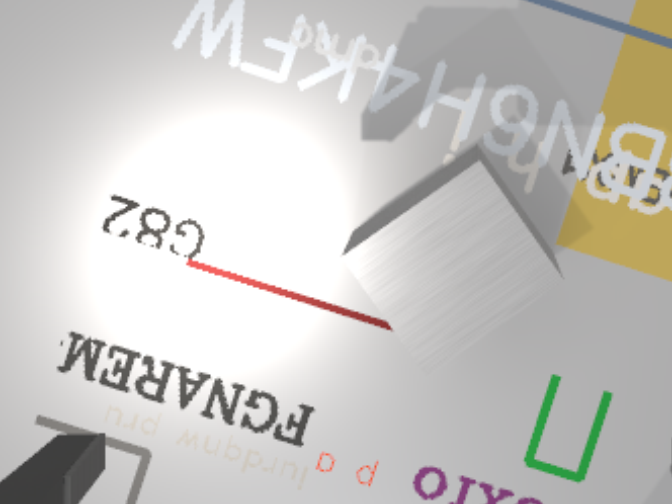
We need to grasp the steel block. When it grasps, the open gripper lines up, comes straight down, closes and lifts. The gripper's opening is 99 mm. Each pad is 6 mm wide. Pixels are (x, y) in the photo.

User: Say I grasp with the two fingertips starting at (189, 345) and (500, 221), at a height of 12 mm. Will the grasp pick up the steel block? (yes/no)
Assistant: no
